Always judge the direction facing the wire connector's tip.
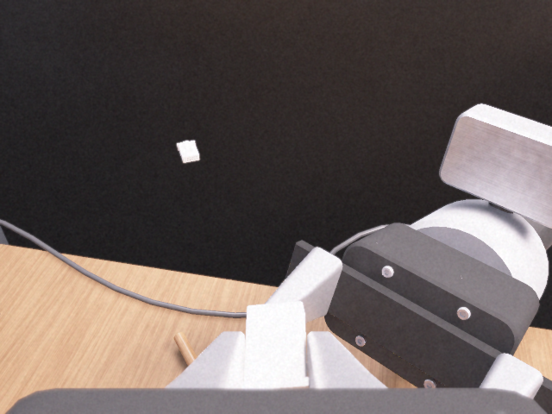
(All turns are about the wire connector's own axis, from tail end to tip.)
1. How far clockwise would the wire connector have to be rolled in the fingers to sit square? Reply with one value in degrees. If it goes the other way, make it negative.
-9.1
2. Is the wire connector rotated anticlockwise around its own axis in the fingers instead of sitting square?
No
